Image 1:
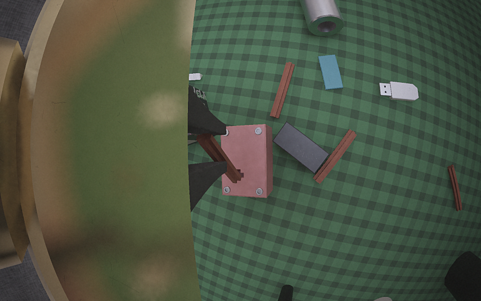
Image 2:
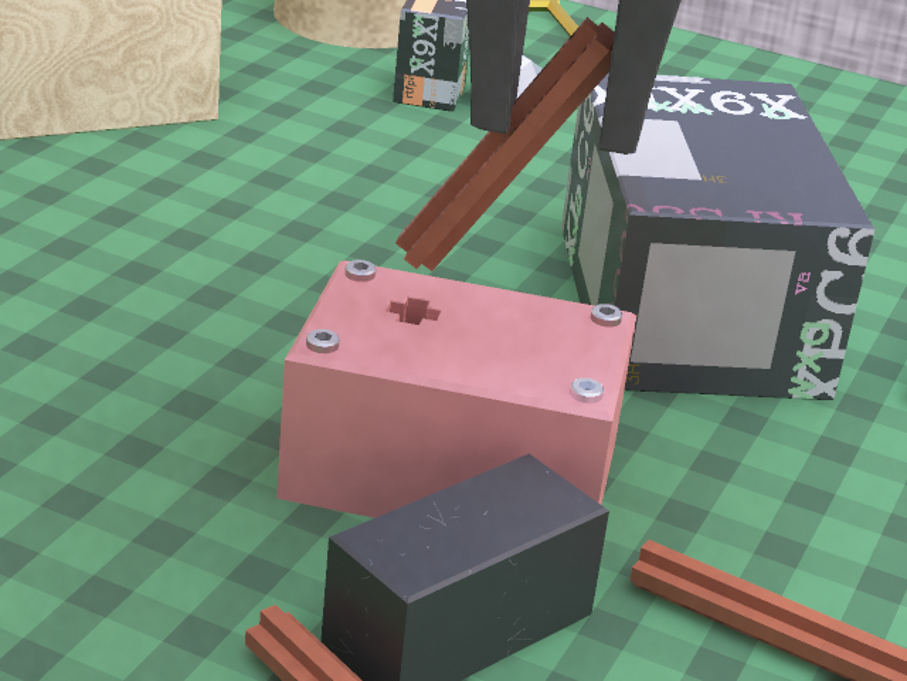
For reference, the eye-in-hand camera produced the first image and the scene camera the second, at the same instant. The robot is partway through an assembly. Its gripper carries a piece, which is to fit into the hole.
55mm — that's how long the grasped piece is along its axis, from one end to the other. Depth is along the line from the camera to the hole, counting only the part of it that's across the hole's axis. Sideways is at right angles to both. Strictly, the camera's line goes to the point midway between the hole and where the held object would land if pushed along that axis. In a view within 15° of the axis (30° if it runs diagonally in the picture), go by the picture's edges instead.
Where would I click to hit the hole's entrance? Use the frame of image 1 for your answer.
[238, 175]

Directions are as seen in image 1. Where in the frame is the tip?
[235, 178]

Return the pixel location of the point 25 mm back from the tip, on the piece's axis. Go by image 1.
[224, 163]

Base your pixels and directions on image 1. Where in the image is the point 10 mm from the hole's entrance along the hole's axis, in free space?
[233, 177]

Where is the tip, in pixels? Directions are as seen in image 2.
[415, 253]

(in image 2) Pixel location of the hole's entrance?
[413, 310]

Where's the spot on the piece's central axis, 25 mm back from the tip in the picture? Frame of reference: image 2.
[497, 159]

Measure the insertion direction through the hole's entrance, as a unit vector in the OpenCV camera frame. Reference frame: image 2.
[-0.10, 0.86, 0.51]

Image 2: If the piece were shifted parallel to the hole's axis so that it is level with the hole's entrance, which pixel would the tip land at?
[409, 318]

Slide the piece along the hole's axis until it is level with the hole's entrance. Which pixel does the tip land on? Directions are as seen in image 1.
[241, 175]

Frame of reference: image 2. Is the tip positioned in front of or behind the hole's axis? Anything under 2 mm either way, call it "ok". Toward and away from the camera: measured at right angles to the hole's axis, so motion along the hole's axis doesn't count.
in front

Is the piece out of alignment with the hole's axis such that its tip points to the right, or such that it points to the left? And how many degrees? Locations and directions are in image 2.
left, 31°

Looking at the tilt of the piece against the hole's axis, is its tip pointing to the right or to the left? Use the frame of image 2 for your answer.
left

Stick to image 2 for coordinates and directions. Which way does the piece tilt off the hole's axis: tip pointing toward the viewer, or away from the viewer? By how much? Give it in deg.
away, 7°

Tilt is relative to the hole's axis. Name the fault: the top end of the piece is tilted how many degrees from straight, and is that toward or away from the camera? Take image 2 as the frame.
7 degrees toward the camera

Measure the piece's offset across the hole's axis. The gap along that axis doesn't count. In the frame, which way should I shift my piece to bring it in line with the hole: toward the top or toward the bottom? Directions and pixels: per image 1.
top

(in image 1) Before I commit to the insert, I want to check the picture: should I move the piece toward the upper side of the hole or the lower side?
Move it toward the upper side in the picture.
